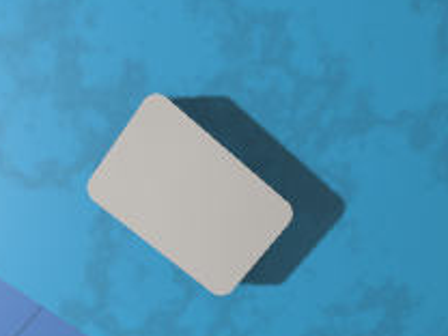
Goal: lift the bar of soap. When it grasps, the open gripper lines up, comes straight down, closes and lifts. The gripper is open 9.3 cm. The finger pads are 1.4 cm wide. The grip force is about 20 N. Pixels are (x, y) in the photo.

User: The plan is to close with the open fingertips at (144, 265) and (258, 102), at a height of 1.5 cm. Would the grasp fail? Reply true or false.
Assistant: false
